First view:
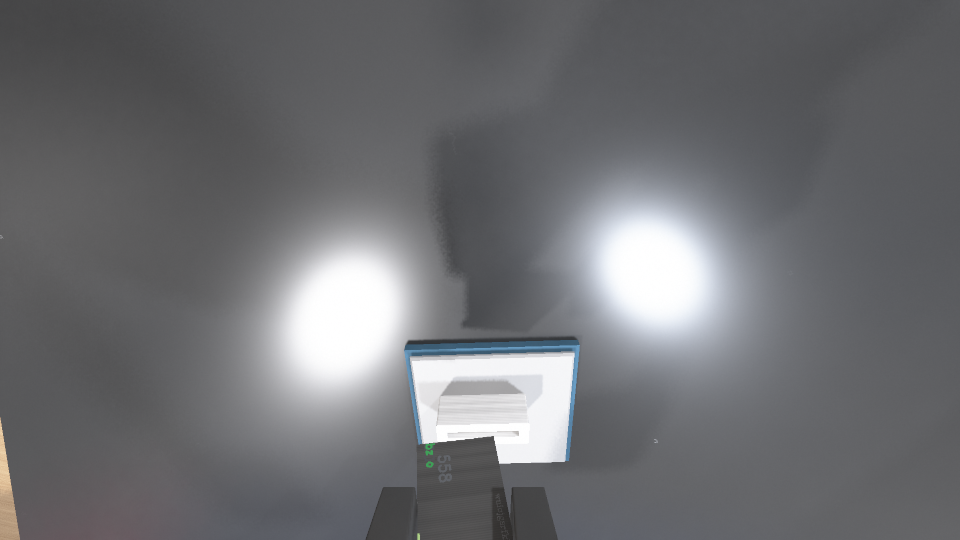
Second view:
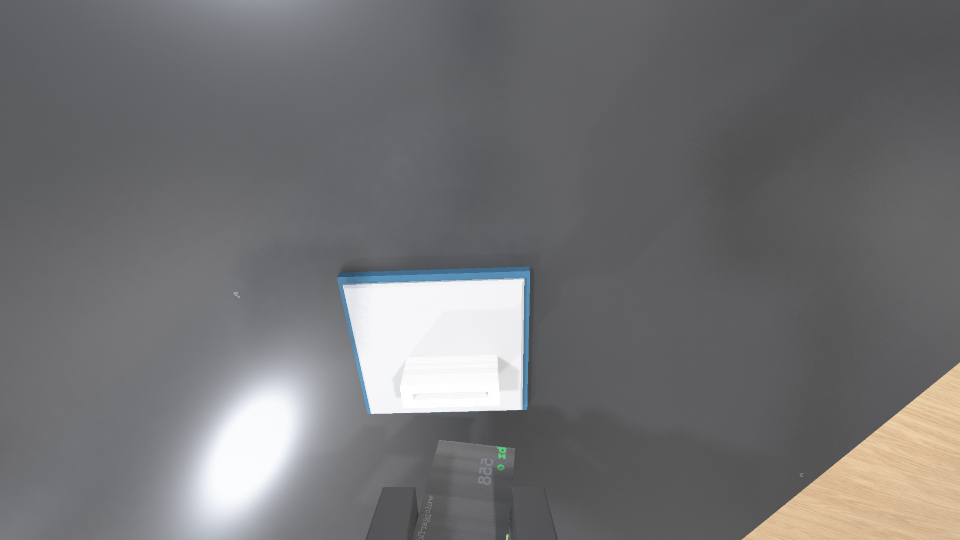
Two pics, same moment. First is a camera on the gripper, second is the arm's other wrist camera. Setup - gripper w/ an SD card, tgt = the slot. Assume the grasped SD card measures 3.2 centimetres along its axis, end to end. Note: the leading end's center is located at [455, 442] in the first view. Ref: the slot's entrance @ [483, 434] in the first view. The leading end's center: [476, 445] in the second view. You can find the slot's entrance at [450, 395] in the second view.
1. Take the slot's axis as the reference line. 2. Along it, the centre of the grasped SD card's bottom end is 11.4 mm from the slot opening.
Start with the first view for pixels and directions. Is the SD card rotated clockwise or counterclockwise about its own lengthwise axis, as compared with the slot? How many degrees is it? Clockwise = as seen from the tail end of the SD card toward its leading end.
2.1° clockwise

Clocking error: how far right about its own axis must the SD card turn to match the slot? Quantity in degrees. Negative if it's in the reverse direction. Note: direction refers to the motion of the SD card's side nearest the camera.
-2.1

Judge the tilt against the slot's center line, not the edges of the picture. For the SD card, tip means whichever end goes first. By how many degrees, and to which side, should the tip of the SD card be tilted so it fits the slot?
7.8° to the right

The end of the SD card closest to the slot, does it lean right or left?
It leans left.

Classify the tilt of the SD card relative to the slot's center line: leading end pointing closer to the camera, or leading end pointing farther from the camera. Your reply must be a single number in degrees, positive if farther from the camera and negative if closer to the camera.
-1.1

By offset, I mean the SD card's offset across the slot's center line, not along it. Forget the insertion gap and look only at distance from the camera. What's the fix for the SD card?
Move it away from the camera.

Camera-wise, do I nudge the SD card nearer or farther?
farther
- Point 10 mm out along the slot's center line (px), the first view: [483, 459]
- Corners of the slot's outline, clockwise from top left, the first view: [446, 432], [519, 430], [518, 436], [447, 438]
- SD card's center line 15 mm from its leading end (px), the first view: [460, 486]
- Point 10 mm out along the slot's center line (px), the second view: [448, 419]
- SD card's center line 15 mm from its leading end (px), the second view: [469, 489]
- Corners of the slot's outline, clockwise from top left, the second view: [411, 393], [488, 391], [488, 398], [412, 400]
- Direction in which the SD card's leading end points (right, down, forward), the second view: [0.13, -0.46, 0.88]
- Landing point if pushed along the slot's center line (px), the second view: [476, 417]
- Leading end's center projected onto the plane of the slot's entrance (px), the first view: [457, 413]

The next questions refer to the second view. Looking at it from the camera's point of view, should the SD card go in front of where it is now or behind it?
front

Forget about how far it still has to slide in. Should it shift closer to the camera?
Yes
